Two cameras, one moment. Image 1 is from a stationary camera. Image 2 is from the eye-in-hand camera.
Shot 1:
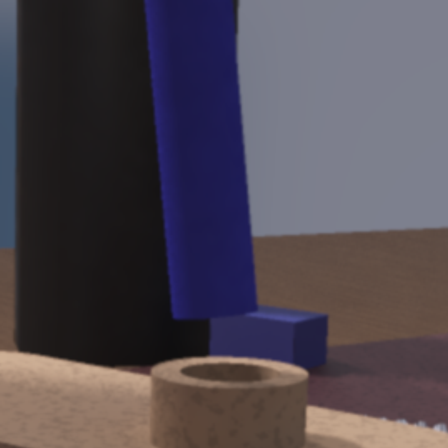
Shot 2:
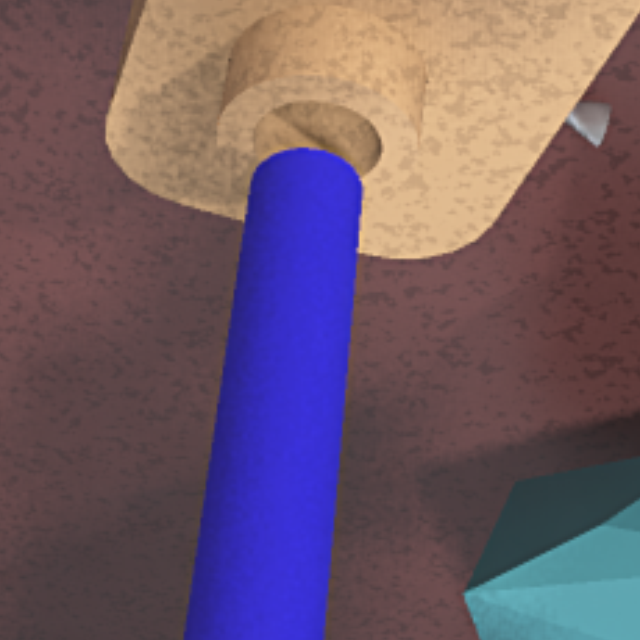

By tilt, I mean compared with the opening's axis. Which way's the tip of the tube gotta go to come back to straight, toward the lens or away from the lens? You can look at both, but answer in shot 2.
Toward
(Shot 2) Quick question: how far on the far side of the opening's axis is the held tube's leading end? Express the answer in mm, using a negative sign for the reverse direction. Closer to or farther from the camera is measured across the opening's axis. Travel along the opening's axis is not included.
-2
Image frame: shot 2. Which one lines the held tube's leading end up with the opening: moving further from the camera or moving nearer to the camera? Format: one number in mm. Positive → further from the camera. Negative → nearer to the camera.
2
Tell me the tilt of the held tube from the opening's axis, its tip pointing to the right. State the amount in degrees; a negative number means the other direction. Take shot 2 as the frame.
-1
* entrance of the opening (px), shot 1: (230, 372)
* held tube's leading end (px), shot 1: (215, 313)
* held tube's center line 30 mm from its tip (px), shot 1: (193, 56)
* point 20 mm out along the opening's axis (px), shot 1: (236, 203)
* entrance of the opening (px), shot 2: (316, 144)
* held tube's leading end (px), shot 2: (306, 190)
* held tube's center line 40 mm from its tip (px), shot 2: (261, 569)
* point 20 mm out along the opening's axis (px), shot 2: (291, 327)
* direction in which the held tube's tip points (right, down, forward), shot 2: [0.15, -0.76, 0.63]
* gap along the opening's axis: 7 mm
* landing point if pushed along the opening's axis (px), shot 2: (314, 130)
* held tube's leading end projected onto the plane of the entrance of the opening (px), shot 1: (214, 370)
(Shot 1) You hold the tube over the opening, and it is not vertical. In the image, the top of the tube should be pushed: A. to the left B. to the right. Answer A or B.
B
